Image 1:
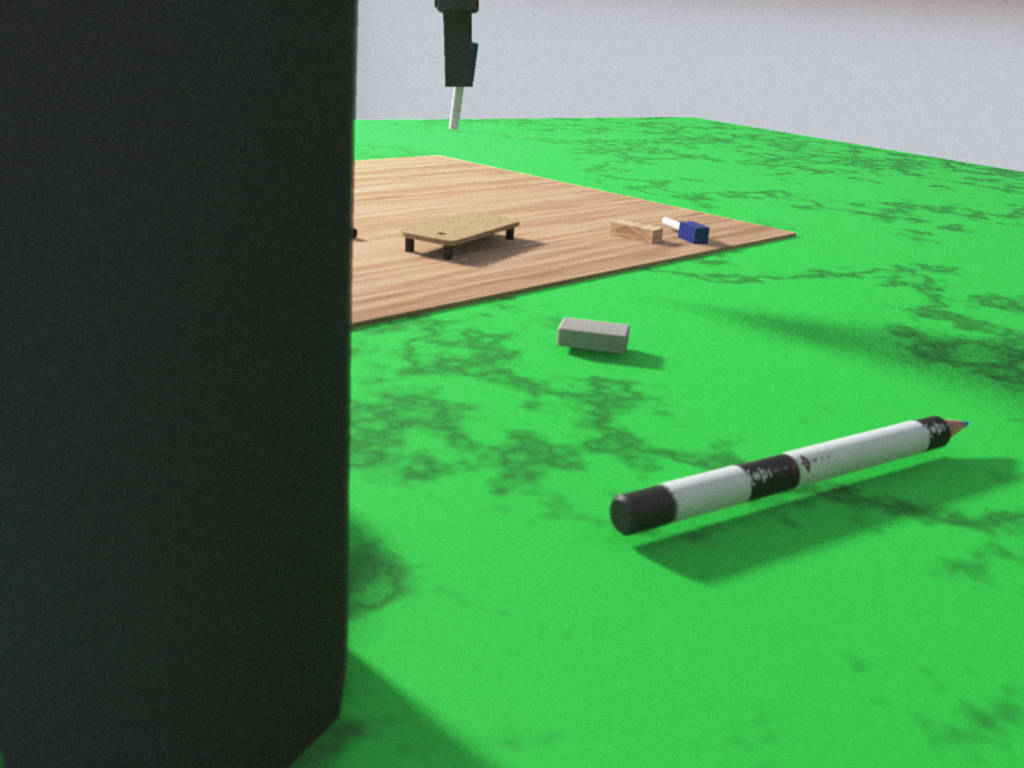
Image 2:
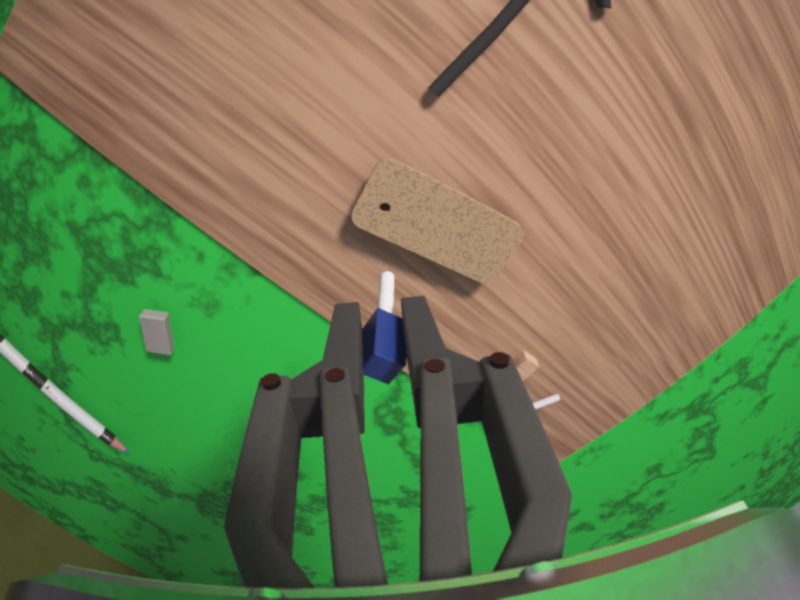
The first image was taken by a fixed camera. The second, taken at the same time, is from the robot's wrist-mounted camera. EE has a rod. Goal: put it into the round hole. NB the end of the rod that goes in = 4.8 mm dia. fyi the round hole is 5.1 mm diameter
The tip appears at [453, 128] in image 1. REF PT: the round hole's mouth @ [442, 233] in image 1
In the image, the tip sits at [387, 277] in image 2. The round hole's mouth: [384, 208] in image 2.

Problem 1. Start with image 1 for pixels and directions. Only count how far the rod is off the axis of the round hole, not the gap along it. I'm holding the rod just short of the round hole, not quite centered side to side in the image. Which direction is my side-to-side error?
Rightward.
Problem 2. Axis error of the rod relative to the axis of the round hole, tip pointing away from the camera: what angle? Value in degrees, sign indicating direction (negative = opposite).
3
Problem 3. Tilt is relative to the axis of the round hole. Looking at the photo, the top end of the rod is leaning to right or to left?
right
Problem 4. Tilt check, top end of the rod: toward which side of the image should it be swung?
Left
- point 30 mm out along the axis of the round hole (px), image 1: [444, 175]
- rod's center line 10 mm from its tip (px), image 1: [456, 108]
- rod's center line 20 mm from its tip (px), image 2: [384, 316]
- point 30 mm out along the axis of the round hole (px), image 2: [385, 237]
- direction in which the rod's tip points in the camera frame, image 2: [0.01, -0.63, 0.78]
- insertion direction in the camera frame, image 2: [-0.04, -0.55, 0.83]
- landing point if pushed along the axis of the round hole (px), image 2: [385, 215]
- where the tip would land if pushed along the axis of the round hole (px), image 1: [449, 234]
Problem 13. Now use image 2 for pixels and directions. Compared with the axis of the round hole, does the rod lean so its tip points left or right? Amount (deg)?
3° right
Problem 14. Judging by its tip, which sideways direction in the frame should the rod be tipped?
Left
